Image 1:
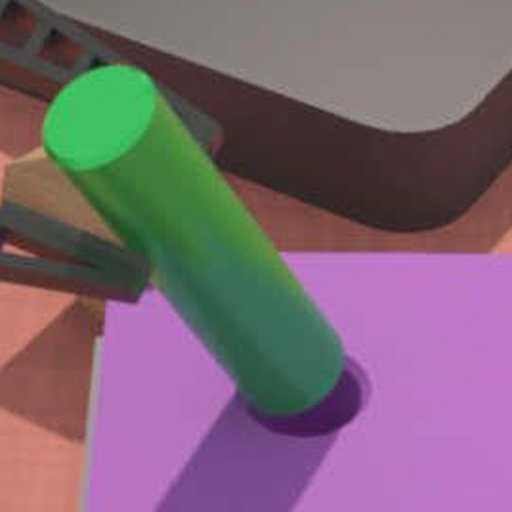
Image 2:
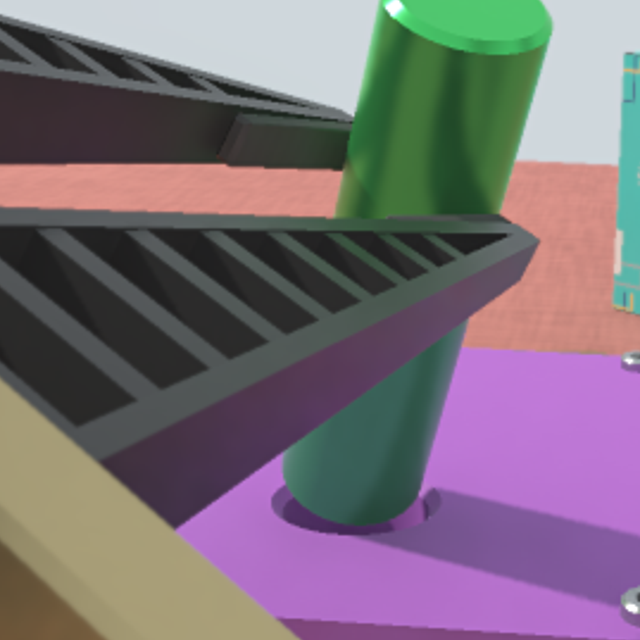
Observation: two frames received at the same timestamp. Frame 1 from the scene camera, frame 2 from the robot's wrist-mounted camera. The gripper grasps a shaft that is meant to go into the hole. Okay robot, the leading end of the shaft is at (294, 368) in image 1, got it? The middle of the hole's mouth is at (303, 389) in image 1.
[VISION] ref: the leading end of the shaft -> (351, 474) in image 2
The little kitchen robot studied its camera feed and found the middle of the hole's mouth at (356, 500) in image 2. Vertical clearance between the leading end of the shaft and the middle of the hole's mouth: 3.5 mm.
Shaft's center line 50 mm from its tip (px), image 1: (141, 172)
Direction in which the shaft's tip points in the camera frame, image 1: [0.44, 0.62, 0.65]
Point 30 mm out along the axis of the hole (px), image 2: (361, 246)
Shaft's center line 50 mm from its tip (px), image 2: (440, 117)
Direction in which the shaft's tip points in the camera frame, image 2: [-0.23, 0.82, 0.53]
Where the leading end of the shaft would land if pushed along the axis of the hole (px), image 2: (350, 503)
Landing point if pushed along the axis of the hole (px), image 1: (294, 386)
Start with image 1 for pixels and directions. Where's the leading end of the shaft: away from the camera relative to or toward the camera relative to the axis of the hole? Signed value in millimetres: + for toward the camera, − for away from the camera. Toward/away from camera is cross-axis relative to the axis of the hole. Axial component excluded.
-0.5
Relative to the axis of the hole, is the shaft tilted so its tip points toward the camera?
No
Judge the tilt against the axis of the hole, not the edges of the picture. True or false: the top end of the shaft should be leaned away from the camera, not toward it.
True
